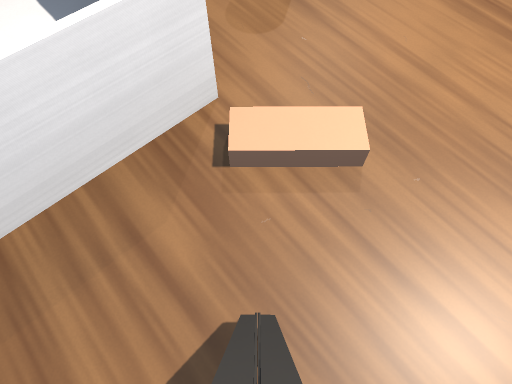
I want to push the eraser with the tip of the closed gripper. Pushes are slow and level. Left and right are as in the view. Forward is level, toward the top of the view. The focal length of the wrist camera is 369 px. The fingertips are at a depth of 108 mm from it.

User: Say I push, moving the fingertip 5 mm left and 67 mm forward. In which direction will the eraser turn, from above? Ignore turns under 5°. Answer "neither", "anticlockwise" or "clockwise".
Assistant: clockwise
